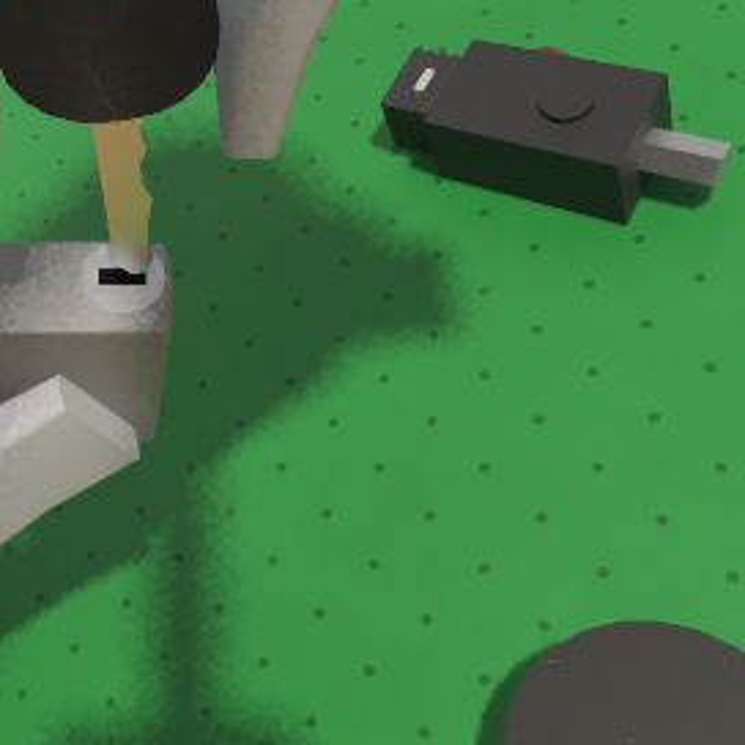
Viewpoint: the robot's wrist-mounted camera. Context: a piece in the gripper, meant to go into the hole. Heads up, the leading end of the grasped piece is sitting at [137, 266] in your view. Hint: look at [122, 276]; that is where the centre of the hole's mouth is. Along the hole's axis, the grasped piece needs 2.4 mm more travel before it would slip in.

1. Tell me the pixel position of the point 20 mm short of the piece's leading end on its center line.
[125, 174]
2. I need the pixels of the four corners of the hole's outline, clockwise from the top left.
[98, 268], [146, 268], [147, 285], [99, 285]
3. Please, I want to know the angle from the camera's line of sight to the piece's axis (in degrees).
39 degrees
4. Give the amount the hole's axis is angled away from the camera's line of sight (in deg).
33 degrees
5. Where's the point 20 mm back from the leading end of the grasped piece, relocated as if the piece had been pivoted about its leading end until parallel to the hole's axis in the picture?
[145, 185]
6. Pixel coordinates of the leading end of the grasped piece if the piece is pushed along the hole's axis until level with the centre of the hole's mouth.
[137, 275]
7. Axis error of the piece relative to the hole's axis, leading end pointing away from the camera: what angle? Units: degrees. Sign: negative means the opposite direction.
-5
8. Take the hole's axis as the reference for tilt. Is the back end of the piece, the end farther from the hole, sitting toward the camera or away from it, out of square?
Away from it
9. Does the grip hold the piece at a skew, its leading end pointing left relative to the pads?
No
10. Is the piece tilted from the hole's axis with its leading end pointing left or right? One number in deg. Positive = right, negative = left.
8
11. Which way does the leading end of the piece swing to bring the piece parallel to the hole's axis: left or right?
Left
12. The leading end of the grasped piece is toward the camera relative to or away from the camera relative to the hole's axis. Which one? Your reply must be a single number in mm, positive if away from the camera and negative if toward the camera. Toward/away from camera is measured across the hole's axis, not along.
0
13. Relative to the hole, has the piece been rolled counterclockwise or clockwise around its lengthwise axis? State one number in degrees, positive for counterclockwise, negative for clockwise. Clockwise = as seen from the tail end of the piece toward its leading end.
2
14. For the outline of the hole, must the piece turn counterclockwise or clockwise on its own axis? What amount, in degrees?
Clockwise, 2 degrees
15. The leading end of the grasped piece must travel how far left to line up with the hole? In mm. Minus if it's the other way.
2
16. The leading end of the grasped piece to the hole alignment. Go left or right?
Left
